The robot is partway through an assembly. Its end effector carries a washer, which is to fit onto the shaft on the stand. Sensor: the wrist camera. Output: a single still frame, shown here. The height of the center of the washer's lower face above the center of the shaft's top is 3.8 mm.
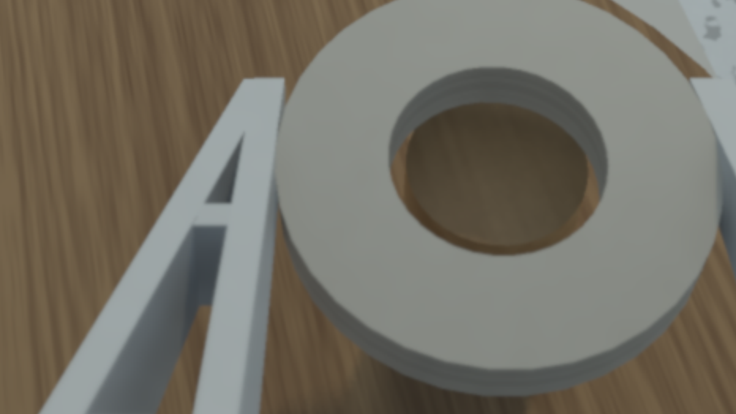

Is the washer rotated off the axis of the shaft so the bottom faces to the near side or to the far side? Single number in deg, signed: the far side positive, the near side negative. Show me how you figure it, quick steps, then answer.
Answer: If it were straight, the washer would be seen about 32° from end-on
It's seen about 30° from end-on
Its rear end leans 32 - 30 = 2° to the near side, so its bottom points to the far side
Answer: 2

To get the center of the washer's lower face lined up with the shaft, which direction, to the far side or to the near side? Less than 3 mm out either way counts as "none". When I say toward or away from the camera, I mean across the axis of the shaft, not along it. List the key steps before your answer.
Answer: Bottom at (493, 190), shaft at (496, 164)
Gap along the axis ≈ 3.8 mm
Pushed straight on, it lands at (489, 211)
Its miss has a component of 47.4 px to the near side
Scale that way ≈ 8.92 px/mm
Offset = 47.4 / 8.92 = 5.3 mm
Answer: far side

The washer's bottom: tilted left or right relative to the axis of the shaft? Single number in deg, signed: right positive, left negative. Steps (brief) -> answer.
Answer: Bottom at (493, 190)
10 mm back along its center line: (501, 132)
If it were straight, that would be at (503, 130)
The difference has a component of 1.7 px left
At about 11.61 px/mm, that's 1.7 / 11.61 = 0.1 mm
Its rear end leans asin(0.1 / 10) = 1° that way, so its bottom points right
Answer: 1
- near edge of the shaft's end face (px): (483, 243)
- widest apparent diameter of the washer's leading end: 432 px
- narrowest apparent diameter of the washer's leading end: 373 px
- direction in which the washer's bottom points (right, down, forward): [0.00, 0.61, 0.80]
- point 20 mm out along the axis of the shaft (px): (518, 39)
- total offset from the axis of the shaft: 5.3 mm
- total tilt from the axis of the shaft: 2 degrees
